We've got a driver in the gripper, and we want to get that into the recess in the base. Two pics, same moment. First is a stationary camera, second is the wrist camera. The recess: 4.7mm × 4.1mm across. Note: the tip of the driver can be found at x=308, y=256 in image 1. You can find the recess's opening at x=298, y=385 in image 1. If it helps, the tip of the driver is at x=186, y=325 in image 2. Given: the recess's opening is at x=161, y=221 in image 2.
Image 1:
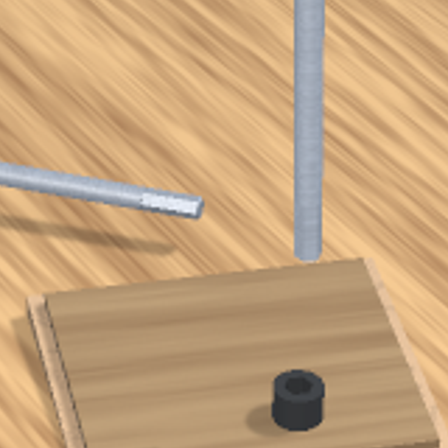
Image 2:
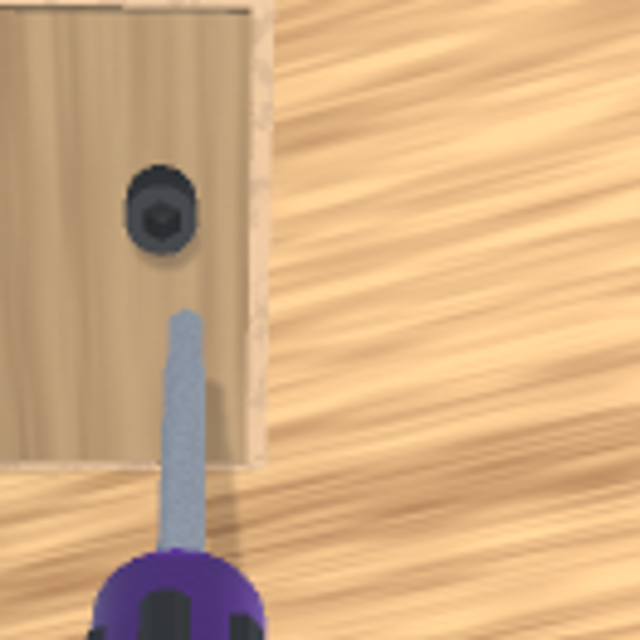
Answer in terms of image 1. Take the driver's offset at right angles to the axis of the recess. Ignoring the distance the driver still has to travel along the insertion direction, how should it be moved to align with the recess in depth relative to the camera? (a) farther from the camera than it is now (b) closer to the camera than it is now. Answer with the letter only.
a

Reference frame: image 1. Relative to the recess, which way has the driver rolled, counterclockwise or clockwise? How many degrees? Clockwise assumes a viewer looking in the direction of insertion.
Hard to tell from this view: probably between 17 degrees clockwise and 14 degrees counterclockwise. A closer look or another angle would help.
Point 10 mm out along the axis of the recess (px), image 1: x=300, y=334
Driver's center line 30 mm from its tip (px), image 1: x=309, y=78
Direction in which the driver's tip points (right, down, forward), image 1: [-0.05, 0.74, 0.67]
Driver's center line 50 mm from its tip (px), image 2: x=179, y=599
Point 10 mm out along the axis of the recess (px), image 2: x=161, y=259
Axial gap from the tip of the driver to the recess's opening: 26.5 mm
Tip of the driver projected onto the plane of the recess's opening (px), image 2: x=184, y=219
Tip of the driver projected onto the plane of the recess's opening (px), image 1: x=303, y=395
